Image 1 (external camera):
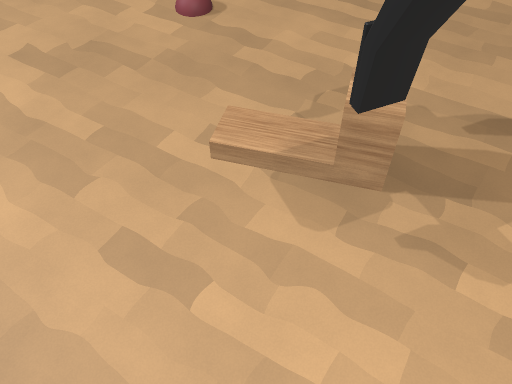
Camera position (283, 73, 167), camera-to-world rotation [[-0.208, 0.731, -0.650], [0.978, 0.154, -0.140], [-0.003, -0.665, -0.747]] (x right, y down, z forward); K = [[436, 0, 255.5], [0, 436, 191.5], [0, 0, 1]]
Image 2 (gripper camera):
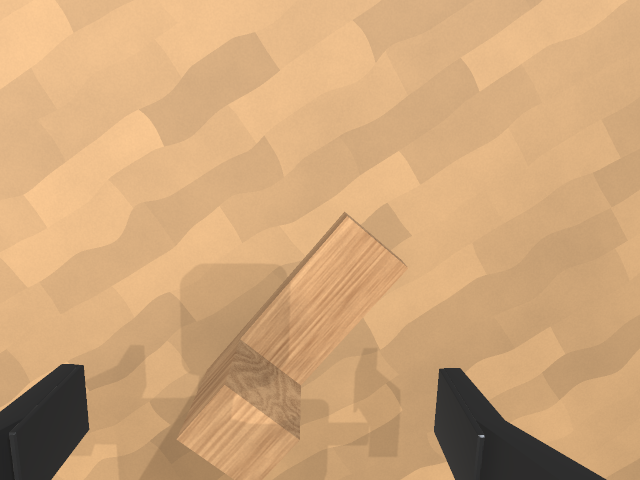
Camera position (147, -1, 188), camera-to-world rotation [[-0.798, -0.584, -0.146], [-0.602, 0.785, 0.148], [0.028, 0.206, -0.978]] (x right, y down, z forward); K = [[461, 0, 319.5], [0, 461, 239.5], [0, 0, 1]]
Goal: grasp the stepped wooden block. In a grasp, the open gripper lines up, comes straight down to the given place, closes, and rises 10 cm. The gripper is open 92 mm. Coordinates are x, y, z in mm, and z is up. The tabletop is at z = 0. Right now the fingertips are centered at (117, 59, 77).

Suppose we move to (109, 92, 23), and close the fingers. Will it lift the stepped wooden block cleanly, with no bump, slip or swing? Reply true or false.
true
